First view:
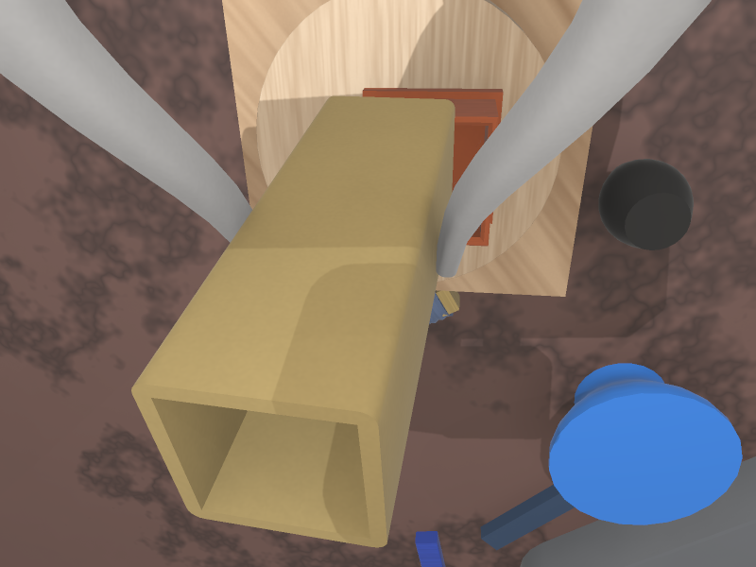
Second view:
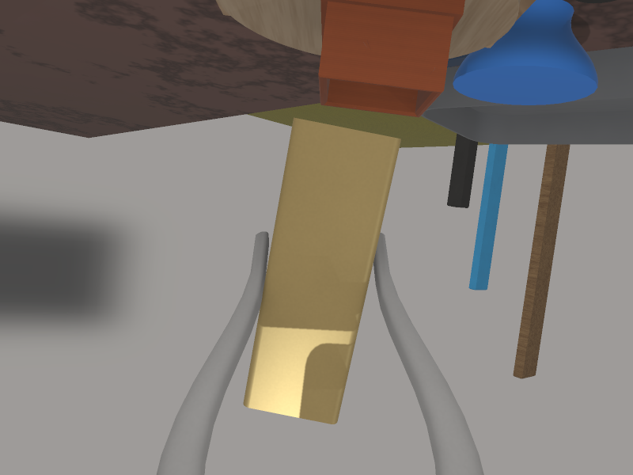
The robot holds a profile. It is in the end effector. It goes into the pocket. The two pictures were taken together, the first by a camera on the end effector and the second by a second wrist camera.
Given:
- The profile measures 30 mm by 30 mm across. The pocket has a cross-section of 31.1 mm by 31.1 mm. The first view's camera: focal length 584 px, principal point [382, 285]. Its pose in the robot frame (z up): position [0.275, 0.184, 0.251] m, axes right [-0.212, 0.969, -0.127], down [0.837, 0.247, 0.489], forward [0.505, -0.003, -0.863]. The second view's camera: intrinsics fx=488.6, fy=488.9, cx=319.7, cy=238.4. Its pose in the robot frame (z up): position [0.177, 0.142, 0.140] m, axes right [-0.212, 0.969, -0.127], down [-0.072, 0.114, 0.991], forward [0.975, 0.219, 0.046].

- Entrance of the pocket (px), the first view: [425, 183]
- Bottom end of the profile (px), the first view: [391, 158]
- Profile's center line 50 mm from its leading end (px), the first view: [340, 287]
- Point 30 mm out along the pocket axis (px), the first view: [417, 229]
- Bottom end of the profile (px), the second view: [346, 128]
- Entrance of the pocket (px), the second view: [374, 99]
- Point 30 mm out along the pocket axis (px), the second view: [362, 193]
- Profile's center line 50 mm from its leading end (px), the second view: [315, 285]
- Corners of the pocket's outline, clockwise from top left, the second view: [326, 79], [433, 93], [414, 115], [326, 104]
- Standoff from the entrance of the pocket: 0.012 m
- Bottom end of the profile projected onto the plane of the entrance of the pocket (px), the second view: [352, 87]
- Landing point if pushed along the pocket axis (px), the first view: [396, 143]

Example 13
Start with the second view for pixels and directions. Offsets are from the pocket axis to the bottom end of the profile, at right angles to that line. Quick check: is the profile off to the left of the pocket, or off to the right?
It's off to the left.

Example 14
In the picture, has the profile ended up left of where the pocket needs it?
Yes

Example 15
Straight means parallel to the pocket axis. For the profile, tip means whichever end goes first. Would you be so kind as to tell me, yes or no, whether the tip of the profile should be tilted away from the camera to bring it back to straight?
Yes

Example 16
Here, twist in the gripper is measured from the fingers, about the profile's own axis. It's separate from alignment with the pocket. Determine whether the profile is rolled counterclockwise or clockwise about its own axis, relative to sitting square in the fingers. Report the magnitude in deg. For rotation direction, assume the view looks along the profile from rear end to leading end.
Counterclockwise, 3 degrees

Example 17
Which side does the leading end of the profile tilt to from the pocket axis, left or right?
Right

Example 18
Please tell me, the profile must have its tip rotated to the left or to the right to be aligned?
To the left.

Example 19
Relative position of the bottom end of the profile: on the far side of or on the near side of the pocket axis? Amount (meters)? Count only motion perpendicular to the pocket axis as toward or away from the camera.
Near side, 0.011 m
